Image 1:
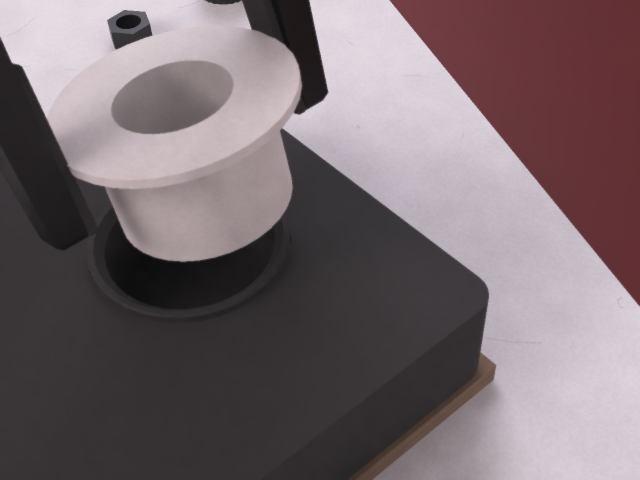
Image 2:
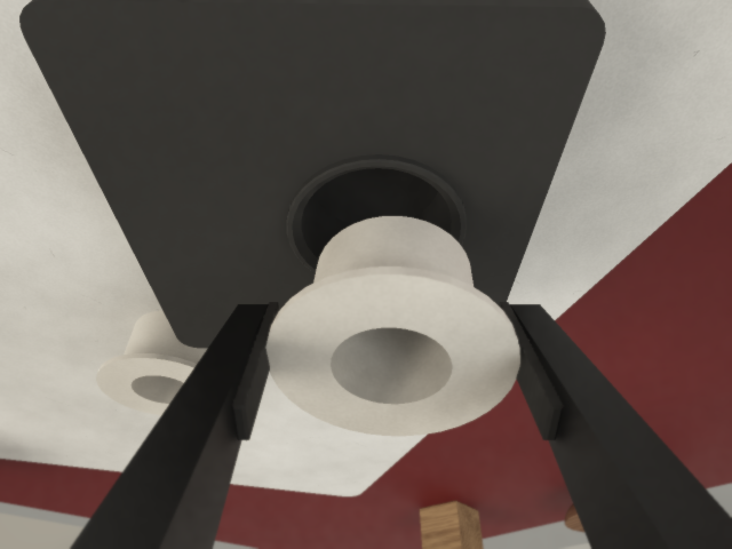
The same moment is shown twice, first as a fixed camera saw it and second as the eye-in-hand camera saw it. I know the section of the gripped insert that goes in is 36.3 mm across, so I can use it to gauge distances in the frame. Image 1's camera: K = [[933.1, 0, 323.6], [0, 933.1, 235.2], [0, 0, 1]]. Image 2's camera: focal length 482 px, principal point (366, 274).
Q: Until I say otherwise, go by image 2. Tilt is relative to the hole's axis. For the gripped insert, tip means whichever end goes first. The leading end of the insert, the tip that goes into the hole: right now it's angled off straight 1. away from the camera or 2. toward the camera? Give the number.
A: 1
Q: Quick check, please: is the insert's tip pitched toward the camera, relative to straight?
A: No
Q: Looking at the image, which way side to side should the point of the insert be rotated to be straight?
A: Left
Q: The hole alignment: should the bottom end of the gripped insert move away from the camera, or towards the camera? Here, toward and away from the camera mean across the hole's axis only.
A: towards
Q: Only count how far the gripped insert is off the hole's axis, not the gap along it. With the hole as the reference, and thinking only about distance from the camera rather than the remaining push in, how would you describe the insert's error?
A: Further from the camera than the target
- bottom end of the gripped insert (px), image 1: (206, 199)
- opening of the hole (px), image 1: (188, 236)
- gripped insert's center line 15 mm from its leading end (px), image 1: (187, 142)
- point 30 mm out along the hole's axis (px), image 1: (167, 130)
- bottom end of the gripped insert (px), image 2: (393, 279)
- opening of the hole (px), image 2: (376, 235)
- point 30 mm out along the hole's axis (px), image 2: (378, 337)
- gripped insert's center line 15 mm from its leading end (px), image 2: (391, 326)
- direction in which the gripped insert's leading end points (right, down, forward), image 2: [0.06, -0.66, 0.75]
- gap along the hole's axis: 11.3 mm
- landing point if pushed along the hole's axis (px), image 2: (391, 245)
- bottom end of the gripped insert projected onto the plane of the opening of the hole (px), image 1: (212, 236)
